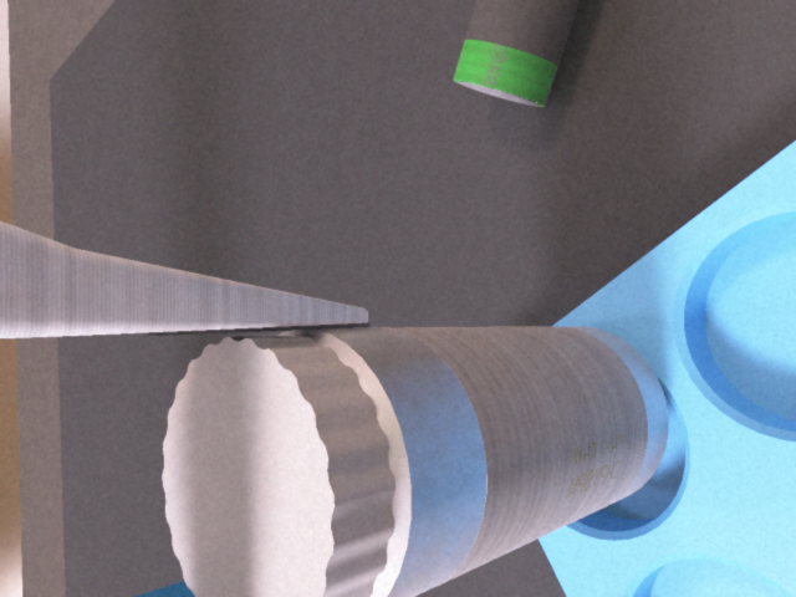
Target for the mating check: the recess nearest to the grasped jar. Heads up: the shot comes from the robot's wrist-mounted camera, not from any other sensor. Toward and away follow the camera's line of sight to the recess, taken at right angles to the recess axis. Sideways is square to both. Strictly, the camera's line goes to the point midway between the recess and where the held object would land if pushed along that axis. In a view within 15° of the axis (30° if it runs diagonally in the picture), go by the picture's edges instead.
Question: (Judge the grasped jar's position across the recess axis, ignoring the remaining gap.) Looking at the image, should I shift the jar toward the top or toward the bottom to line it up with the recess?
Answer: Shift it toward the bottom of the image.
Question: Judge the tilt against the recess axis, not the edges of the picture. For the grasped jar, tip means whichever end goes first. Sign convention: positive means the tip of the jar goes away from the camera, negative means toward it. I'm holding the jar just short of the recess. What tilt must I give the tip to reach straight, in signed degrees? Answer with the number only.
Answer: -3
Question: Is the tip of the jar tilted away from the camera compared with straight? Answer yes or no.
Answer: yes
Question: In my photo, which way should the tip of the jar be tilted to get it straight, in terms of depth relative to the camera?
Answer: Toward the camera
